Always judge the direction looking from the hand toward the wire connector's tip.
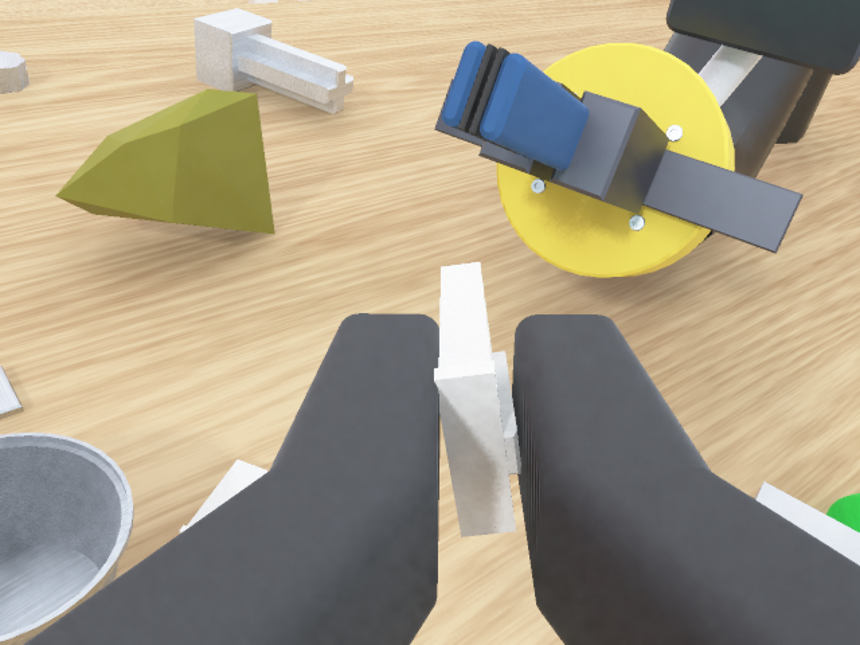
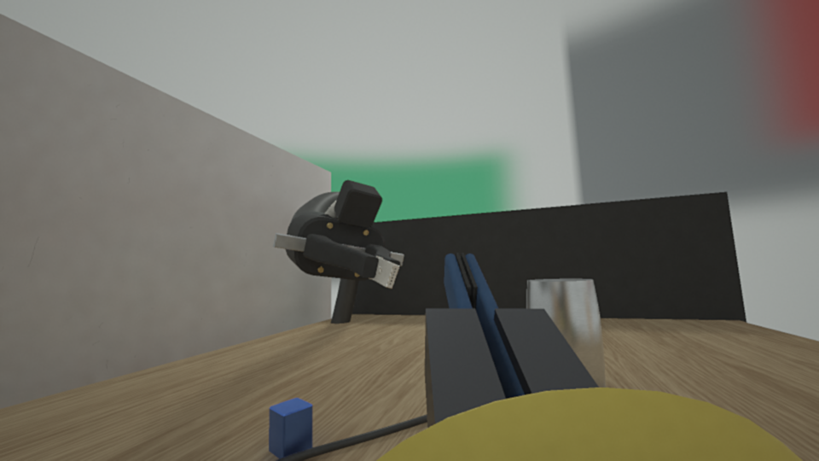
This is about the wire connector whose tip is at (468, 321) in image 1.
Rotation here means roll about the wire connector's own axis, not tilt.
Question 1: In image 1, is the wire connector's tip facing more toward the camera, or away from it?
away
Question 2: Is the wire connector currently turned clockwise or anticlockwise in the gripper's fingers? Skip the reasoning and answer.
anticlockwise
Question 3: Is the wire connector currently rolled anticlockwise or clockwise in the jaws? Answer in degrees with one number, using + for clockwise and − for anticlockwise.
-9
